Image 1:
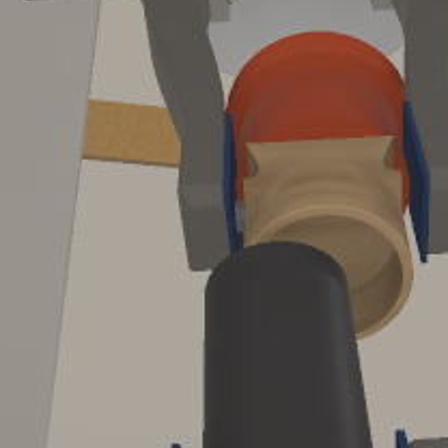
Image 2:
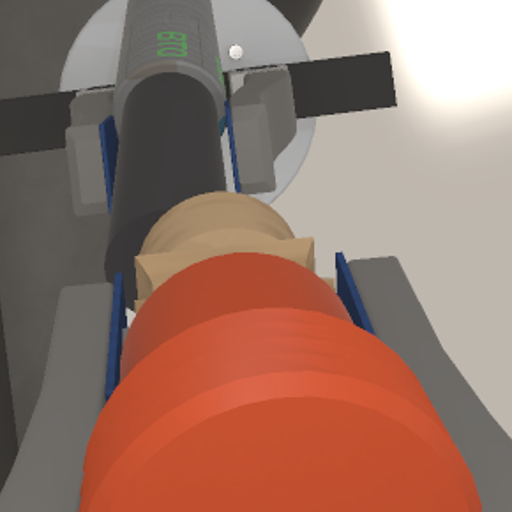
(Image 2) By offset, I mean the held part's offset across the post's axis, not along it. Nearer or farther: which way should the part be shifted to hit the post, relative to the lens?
Farther
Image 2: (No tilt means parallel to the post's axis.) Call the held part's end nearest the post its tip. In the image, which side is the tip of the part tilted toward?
Left
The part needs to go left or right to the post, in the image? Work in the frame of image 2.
Left
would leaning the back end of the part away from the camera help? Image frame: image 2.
yes
